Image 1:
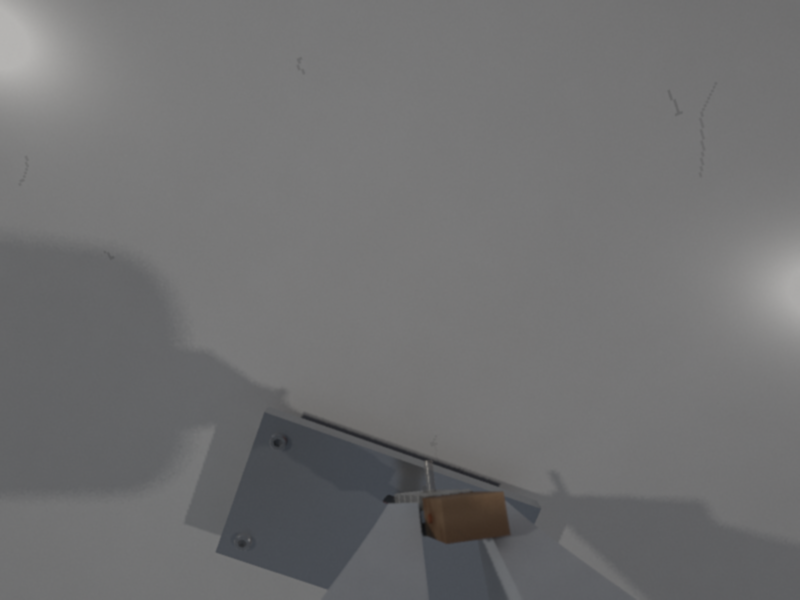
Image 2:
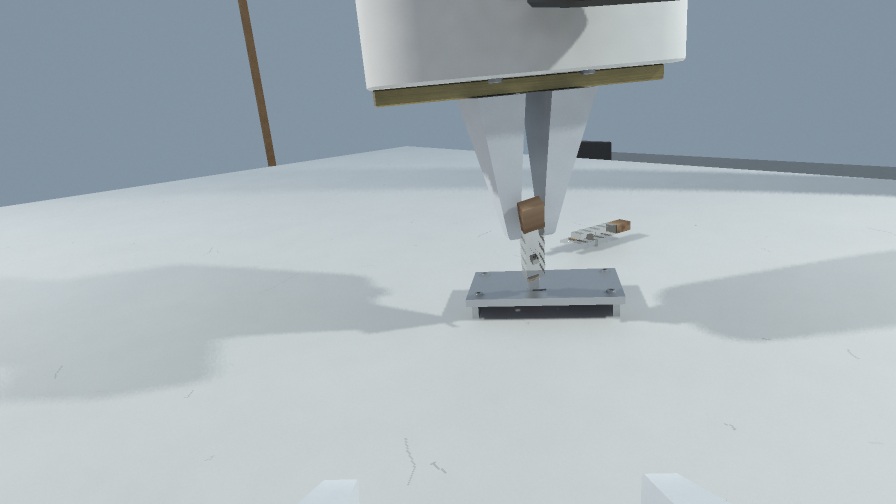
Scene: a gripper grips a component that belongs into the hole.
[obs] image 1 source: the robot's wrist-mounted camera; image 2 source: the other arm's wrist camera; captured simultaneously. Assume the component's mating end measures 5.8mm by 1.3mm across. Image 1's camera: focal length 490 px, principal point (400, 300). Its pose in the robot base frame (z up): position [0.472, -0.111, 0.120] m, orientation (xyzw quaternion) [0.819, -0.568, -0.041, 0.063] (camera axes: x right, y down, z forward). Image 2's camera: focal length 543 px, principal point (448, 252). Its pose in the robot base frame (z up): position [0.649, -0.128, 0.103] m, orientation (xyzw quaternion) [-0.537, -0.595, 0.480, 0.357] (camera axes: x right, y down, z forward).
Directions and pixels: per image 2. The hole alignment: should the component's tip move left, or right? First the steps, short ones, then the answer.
Tip at (534, 288), hole at (539, 289)
Gap along the axis ≈ 0.9 mm
Pushed straight in, it lands at (534, 290)
Its miss has a component of 5.1 px left
Scale that way ≈ 2.19 px/mm
Offset = 5.1 / 2.19 = 2.3 mm
Final answer: right

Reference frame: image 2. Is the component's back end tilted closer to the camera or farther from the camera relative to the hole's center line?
closer

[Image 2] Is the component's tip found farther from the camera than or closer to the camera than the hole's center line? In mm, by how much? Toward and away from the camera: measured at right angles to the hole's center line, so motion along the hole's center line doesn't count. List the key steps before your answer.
Image 2: tip at (534, 288), hole at (539, 289)
Image 1: tip at (407, 505), hole at (397, 502)
Let g be the gap along the axis, d the offset away from image 2's camera, and s the offset to the right in image 2
s ≈ -2.4 mm
In image 2 it looks 0.7 mm out along the axis: 0.93 g + 0.36 d = 0.7
In image 1 it looks 0.8 mm out along the axis: 0.52 g + 0.81 d - 0.27 s = 0.8
Solving: g = 0.9 mm, d = -0.4 mm
Final answer: 0.4 mm closer

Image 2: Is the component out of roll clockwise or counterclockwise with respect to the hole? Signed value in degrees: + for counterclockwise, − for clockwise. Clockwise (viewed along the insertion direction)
+24

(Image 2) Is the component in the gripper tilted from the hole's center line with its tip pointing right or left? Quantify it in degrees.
0°
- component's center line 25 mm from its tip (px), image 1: (430, 509)
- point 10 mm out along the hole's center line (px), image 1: (397, 527)
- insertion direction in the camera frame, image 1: [0.00, -0.15, 0.99]
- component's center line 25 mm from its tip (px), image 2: (532, 252)
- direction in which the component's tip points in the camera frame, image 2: [0.14, 0.67, 0.73]
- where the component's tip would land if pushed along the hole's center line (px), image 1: (407, 503)

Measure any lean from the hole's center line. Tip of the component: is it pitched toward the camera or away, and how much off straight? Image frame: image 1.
Away, 30°

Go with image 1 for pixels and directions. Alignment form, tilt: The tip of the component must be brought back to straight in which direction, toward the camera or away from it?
The tip must be brought back 30° toward the camera.
